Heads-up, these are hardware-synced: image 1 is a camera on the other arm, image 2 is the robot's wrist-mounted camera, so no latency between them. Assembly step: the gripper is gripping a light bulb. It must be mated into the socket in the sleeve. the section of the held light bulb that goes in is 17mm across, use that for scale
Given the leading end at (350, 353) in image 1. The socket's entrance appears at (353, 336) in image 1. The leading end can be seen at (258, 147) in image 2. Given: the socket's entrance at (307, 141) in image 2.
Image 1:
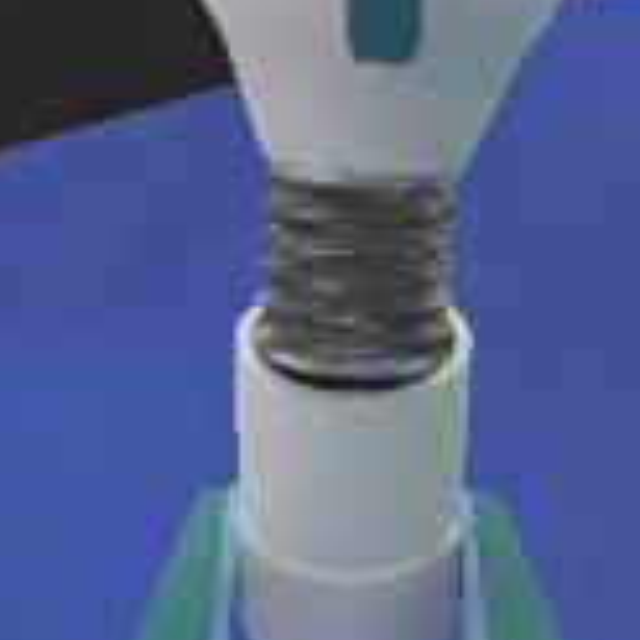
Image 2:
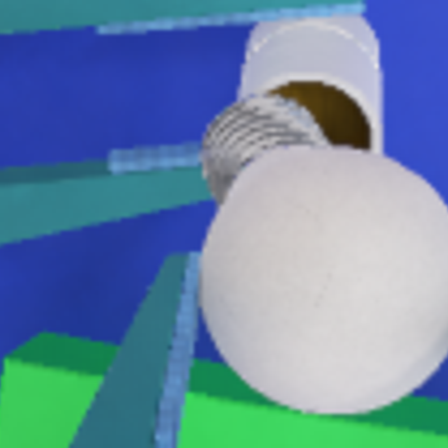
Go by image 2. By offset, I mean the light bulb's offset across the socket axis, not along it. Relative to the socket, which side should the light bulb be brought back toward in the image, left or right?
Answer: Right
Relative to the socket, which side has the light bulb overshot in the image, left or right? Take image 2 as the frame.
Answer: Left
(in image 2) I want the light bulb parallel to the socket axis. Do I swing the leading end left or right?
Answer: Right
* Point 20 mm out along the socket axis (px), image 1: (358, 133)
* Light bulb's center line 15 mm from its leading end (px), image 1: (363, 179)
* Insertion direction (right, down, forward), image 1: [-0.03, 0.86, 0.51]
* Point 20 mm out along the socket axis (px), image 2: (302, 205)
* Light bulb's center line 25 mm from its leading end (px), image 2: (307, 234)
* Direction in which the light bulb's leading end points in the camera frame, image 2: [-0.32, -0.42, 0.85]
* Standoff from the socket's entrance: 2.4 mm
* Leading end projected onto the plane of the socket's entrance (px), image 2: (259, 140)
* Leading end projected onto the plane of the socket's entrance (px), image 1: (350, 377)
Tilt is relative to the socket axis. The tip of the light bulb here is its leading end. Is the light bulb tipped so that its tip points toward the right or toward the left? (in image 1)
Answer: Its tip points toward the left.
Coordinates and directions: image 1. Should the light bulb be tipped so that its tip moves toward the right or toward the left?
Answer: Its tip should move toward the right.
